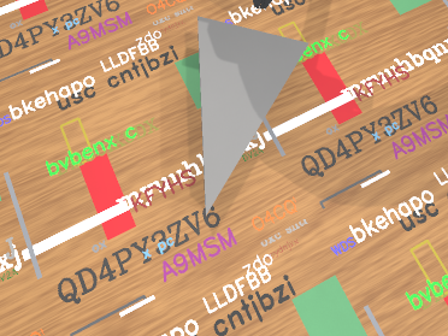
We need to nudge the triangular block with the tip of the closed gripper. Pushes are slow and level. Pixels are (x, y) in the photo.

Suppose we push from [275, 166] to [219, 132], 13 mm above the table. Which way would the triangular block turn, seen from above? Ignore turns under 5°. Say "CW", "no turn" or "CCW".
CW
